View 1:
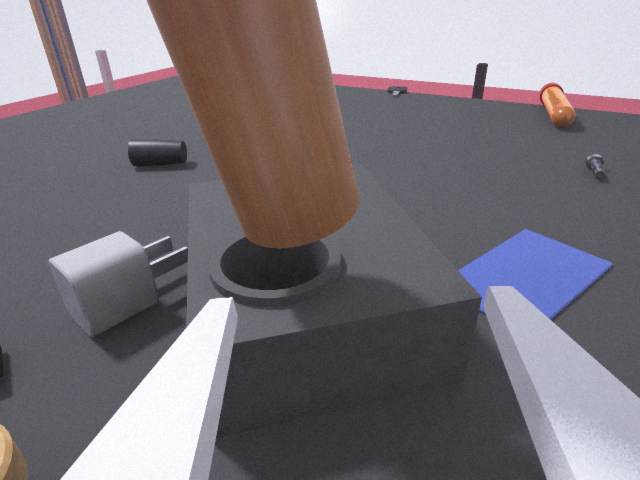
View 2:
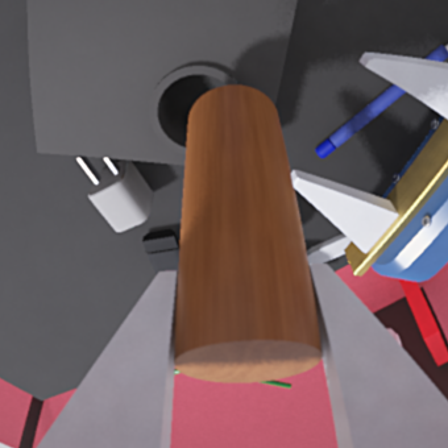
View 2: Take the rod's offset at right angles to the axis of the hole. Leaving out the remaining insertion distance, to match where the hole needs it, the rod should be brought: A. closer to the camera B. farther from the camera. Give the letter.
B
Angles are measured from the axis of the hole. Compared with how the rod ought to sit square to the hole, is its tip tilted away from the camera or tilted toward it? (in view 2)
Toward it
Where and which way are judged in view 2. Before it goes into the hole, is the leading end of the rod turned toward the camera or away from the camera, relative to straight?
toward
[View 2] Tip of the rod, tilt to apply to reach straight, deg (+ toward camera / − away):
-13°
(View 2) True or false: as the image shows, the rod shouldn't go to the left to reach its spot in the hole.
False
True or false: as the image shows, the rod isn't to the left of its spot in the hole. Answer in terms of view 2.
True
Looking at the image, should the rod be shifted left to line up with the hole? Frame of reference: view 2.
Yes
